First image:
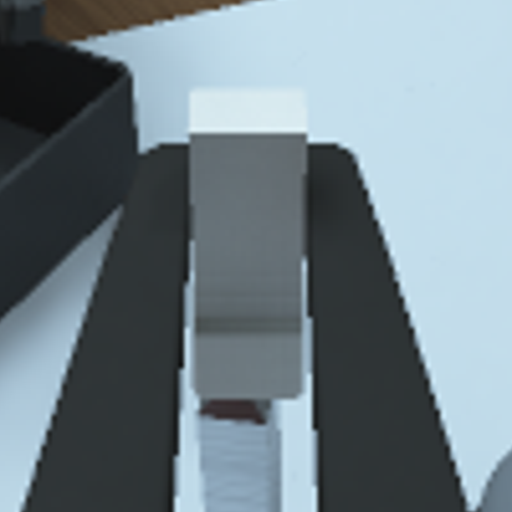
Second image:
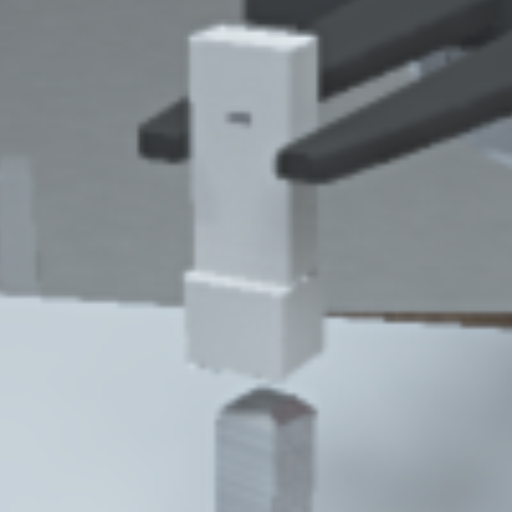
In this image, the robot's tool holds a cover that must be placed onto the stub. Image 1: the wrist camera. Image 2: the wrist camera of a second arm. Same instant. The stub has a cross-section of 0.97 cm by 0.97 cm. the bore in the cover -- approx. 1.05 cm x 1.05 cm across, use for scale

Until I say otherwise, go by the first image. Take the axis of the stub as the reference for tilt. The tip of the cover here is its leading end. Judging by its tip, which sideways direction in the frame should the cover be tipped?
Right
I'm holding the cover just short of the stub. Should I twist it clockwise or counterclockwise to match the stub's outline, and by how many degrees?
Clockwise, 10 degrees.
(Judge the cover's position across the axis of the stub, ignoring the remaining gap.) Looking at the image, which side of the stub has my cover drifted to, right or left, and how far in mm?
Right, 2 mm
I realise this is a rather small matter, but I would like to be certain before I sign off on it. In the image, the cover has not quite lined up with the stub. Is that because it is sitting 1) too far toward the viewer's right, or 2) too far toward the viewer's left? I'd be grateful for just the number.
1
